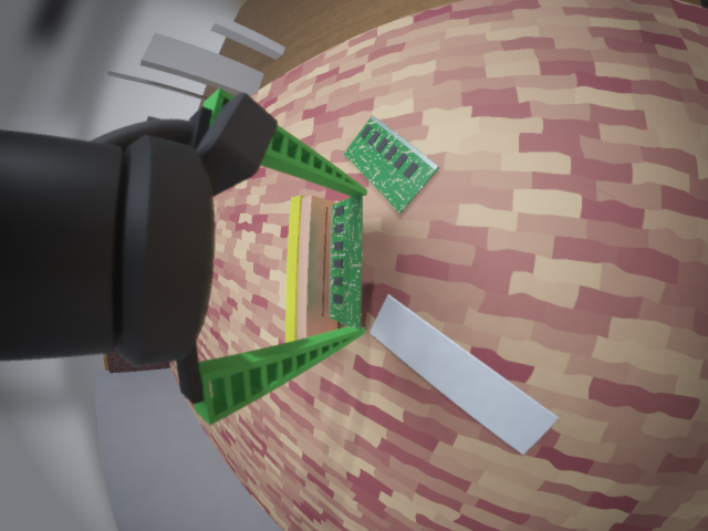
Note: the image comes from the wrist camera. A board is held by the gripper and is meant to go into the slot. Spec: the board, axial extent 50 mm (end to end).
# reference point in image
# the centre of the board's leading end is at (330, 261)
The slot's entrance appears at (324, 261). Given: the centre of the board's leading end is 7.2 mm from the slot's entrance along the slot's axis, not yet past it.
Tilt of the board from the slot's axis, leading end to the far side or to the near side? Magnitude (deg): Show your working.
If it were straight, the board would be seen about 44° from end-on
It's seen about 25° from end-on
Its tail end leans 44 - 25 = 19° to the near side, so its leading end points to the far side
Answer: 19 deg to the far side
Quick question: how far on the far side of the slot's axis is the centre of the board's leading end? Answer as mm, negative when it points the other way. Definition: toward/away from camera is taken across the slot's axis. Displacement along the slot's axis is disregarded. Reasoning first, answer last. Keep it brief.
Leading end at (330, 261), slot at (324, 261)
Gap along the axis ≈ 7.2 mm
Pushed straight in, it lands at (324, 261)
Its miss has a component of 0.0 px to the near side
Scale that way ≈ 0.84 px/mm
Offset = 0.0 / 0.84 = 0.0 mm
Answer: 0.0
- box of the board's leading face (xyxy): [328, 208, 332, 315]
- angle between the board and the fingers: 64 deg
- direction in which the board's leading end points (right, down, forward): [-0.50, 0.00, 0.86]
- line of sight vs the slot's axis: 43 deg
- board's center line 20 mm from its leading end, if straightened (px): (347, 261)
